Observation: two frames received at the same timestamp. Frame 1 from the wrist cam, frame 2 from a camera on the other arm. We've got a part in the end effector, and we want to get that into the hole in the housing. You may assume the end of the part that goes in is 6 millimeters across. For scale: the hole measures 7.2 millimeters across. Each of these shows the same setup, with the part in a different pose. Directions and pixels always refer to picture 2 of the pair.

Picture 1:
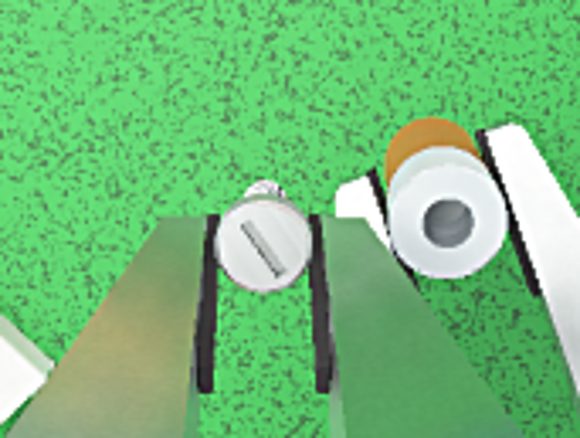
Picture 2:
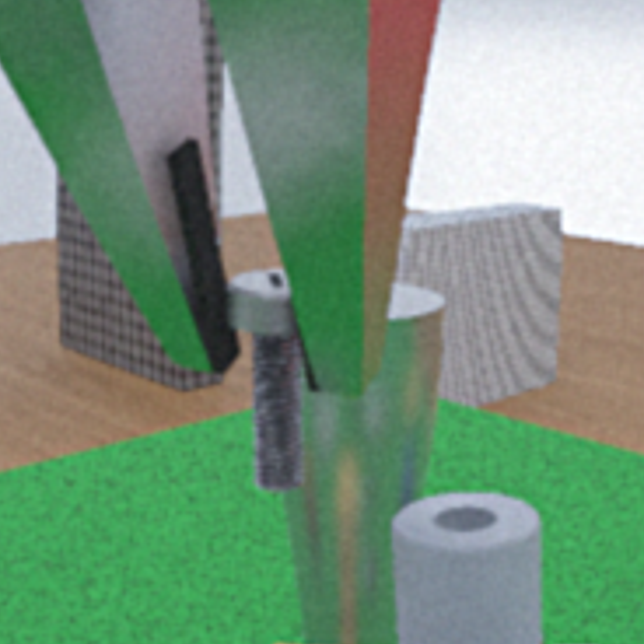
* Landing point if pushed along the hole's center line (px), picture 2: [279, 485]
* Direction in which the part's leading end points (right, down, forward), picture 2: [-0.03, 0.97, 0.22]

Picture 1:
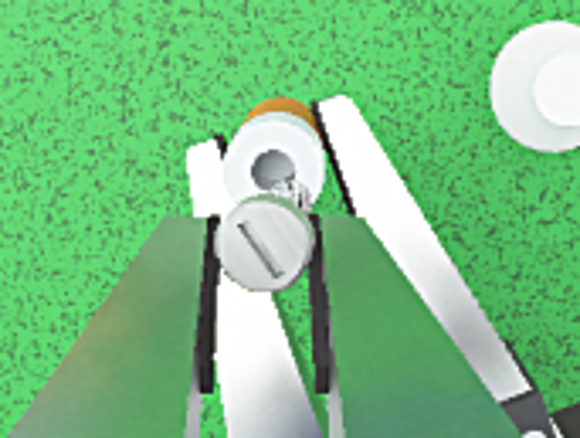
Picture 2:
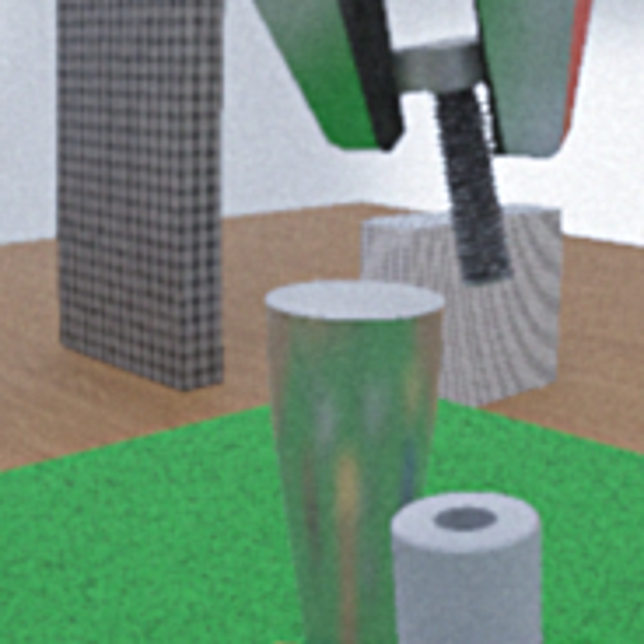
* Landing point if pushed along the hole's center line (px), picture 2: [495, 521]
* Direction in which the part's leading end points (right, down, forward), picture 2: [0.17, 0.96, 0.21]
